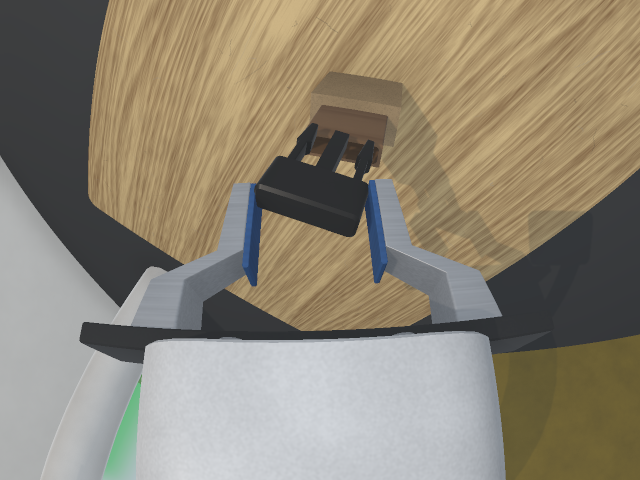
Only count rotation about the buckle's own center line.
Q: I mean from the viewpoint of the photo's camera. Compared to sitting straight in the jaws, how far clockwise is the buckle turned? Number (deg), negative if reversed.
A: +10
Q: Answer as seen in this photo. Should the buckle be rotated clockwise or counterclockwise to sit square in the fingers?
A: Counterclockwise
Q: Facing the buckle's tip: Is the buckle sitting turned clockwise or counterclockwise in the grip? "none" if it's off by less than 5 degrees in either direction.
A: Counterclockwise
